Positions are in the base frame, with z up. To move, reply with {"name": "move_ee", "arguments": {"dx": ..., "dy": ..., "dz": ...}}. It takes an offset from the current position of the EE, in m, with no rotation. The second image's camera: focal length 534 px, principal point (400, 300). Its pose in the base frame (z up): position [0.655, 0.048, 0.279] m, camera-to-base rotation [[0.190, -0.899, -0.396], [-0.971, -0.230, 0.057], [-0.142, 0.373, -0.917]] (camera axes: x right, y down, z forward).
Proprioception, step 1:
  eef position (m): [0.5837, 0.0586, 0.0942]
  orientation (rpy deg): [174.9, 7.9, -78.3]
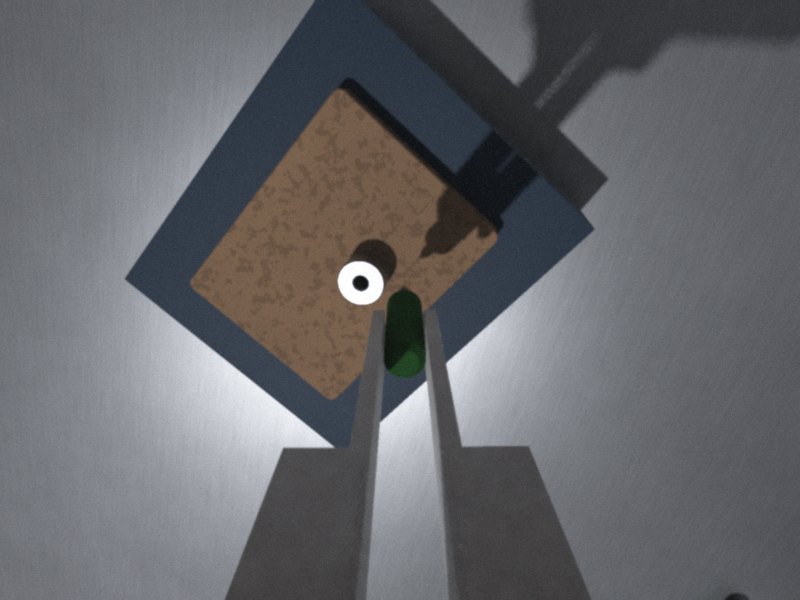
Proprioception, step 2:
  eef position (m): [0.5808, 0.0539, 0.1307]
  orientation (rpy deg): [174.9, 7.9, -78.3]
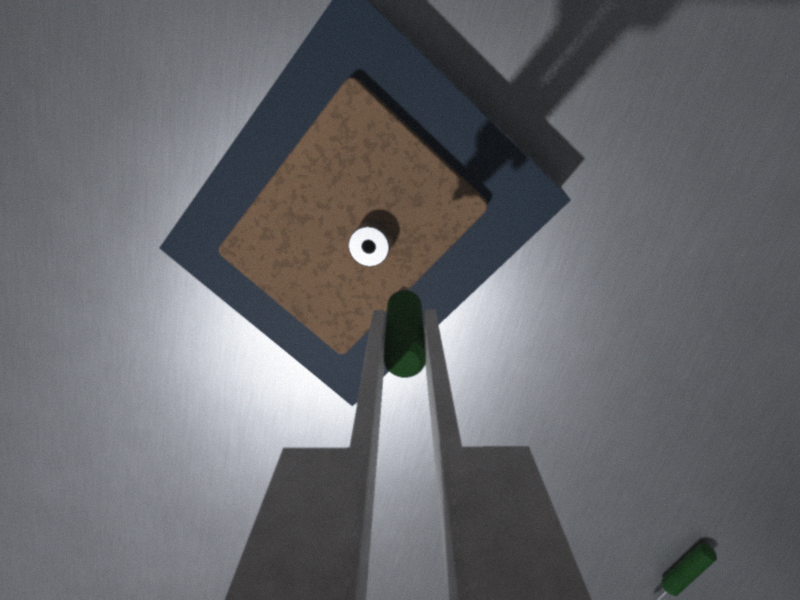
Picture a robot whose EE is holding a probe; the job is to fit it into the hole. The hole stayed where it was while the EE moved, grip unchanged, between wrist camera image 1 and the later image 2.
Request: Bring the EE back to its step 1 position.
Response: {"name": "move_ee", "arguments": {"dx": 0.0029, "dy": 0.0047, "dz": -0.0365}}
